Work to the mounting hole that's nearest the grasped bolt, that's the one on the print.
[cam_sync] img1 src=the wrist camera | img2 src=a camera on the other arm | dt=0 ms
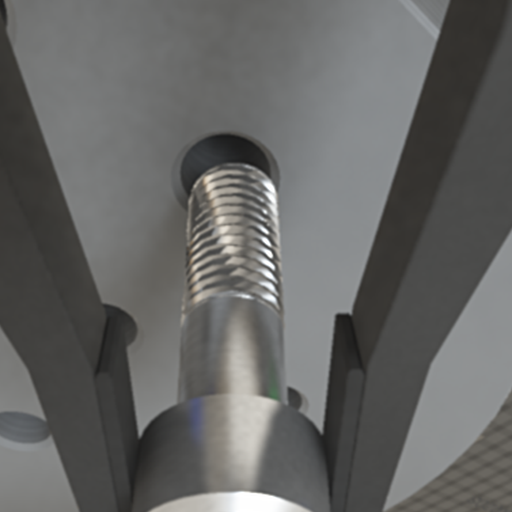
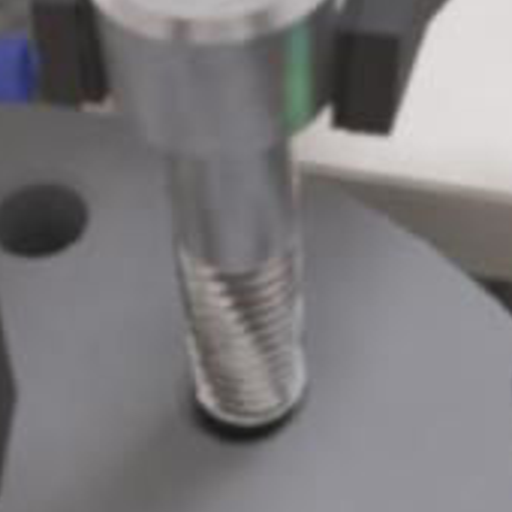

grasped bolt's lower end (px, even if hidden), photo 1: [233, 201]
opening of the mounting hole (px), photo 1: [225, 181]
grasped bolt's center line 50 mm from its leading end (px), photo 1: [231, 423]
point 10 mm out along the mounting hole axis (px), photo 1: [225, 218]
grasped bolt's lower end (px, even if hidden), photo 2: [249, 381]
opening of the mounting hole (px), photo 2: [242, 389]
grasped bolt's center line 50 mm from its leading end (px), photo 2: [225, 113]
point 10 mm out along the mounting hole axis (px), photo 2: [238, 351]
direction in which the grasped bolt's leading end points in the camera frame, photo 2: [0.04, 0.58, 0.81]
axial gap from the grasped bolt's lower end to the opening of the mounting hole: 4.1 mm
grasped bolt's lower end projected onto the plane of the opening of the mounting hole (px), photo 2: [251, 396]
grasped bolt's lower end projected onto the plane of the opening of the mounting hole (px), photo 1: [233, 186]
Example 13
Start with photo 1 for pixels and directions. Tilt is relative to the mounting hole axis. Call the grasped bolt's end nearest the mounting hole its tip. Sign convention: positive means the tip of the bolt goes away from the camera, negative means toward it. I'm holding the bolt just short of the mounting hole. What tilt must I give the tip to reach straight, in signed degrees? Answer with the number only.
-3
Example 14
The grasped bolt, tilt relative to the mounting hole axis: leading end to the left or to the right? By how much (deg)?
0°
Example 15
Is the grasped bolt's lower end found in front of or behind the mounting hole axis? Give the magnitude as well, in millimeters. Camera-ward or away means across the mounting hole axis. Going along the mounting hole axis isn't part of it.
behind, 1.0 mm
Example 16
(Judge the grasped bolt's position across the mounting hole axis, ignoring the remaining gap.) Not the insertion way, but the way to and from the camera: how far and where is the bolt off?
1.0 mm too far from the camera
